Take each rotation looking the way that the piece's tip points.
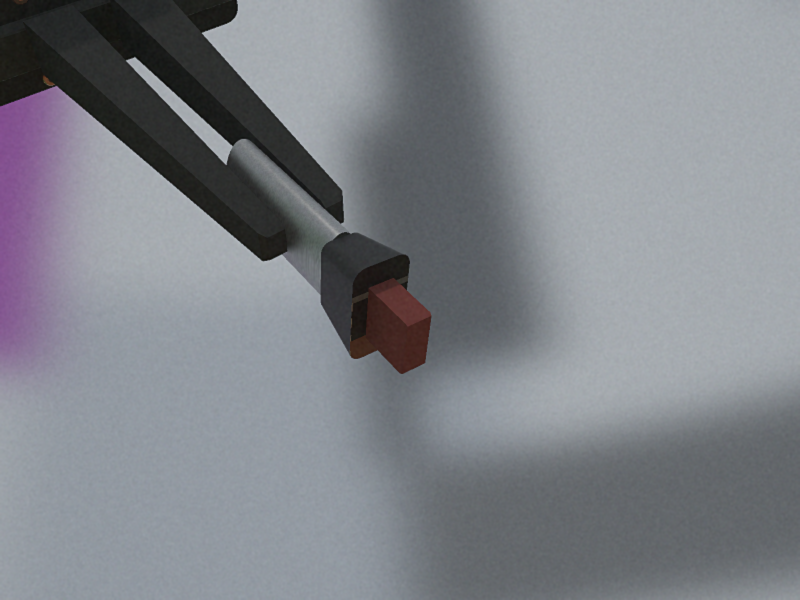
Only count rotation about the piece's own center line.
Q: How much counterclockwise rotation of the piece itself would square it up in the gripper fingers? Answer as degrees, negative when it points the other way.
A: -8
